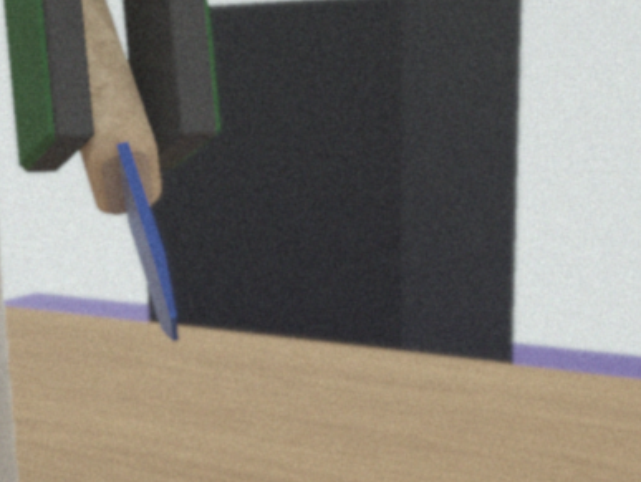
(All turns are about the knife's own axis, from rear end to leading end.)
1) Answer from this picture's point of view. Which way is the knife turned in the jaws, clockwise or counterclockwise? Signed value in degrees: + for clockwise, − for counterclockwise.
-17.9
